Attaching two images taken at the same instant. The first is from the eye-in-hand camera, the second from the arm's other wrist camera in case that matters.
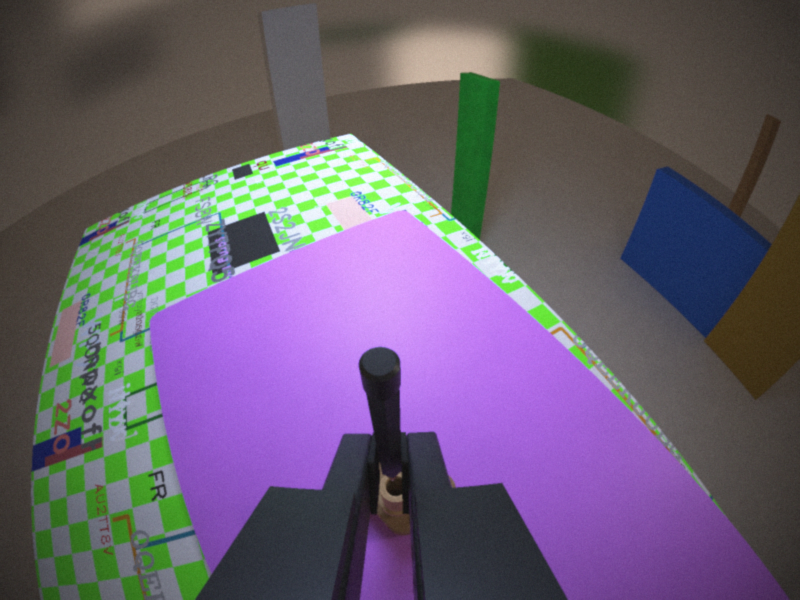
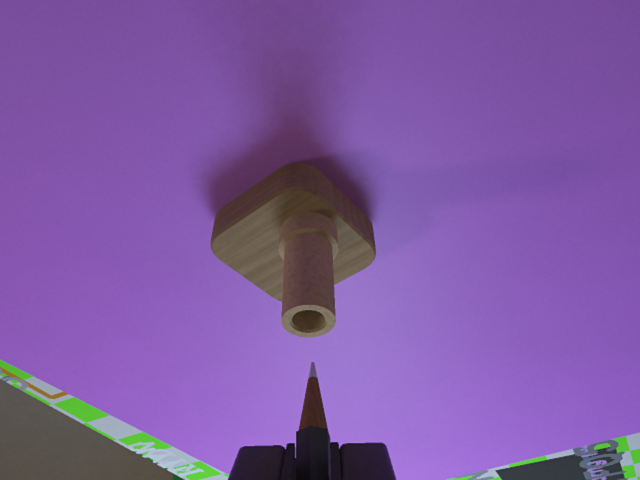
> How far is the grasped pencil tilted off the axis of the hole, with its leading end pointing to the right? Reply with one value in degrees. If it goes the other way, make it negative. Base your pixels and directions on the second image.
0
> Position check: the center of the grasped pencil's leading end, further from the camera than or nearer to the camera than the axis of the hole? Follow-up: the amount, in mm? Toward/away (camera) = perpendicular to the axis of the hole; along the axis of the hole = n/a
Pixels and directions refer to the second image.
0.2 mm nearer
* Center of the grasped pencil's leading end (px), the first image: [392, 480]
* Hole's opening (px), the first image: [395, 486]
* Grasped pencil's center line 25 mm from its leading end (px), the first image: [390, 465]
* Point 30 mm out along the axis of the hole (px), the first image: [394, 471]
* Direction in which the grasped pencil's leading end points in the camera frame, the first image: [0.02, 0.68, 0.73]
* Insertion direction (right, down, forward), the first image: [0.02, 0.68, 0.73]
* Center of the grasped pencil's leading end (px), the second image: [312, 362]
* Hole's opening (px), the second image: [308, 321]
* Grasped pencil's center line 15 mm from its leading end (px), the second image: [313, 412]
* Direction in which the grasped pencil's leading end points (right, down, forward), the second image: [-0.02, -0.70, 0.71]
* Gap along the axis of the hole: 14.5 mm
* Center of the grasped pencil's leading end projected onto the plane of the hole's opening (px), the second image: [312, 321]
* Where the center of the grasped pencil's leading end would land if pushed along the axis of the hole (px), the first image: [393, 486]
